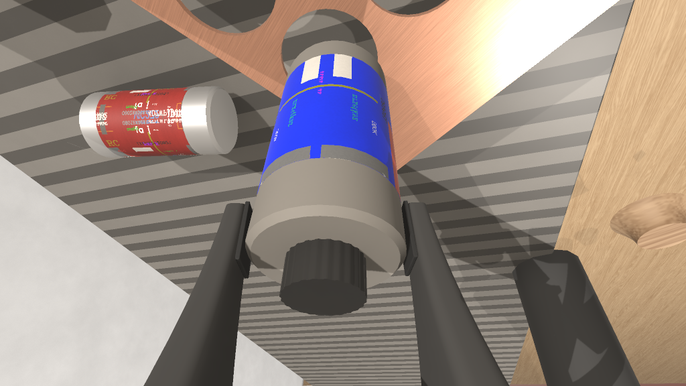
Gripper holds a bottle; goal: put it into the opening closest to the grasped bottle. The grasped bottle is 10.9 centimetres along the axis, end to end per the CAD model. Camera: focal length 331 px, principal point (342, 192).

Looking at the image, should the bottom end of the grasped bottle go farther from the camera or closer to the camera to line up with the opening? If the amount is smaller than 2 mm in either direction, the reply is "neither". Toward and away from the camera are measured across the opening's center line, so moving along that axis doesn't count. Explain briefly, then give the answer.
Leading end at (336, 88), opening at (329, 61)
Gap along the axis ≈ 17.5 mm
Pushed straight in, it lands at (338, 70)
Its miss has a component of 7.7 px farther from the camera
Scale that way ≈ 1.8 px/mm
Offset = 7.7 / 1.8 = 4.3 mm
So: Closer

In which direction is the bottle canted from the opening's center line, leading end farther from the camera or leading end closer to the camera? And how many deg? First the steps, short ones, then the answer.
Leading end at (336, 88)
50 mm back along its center line: (332, 155)
If it were straight, that would be at (327, 154)
The difference has a component of 0.7 px farther from the camera
At about 1.89 px/mm, that's 0.7 / 1.89 = 0.4 mm
Its tail end leans asin(0.4 / 50) = 0° that way
So: 0°

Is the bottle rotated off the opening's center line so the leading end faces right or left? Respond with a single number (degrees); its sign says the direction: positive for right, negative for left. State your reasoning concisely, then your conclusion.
Leading end at (336, 88)
50 mm back along its center line: (332, 155)
If it were straight, that would be at (327, 154)
The difference has a component of 4.7 px right
At about 2.52 px/mm, that's 4.7 / 2.52 = 1.9 mm
Its tail end leans asin(1.9 / 50) = 2° that way, so its leading end points left
So: -2
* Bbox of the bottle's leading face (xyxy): [291, 43, 381, 124]
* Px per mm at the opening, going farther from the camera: 1.8
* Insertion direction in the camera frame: [0.06, -0.74, 0.67]
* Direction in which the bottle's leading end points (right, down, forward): [0.02, -0.75, 0.66]
